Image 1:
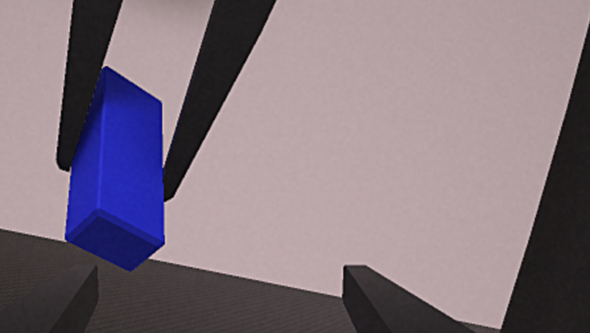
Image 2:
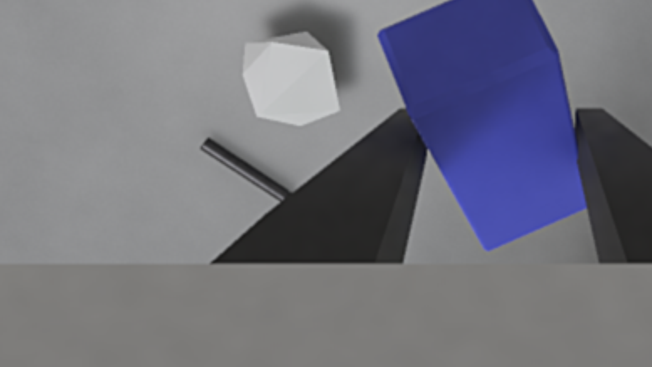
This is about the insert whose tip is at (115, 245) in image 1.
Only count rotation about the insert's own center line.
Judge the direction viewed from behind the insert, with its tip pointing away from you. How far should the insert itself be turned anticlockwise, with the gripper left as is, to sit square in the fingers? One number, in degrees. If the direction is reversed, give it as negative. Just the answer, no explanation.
-22
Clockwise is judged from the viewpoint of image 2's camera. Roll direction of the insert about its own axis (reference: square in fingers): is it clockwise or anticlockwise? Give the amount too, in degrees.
Anticlockwise, 22°
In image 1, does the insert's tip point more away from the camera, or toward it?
Toward
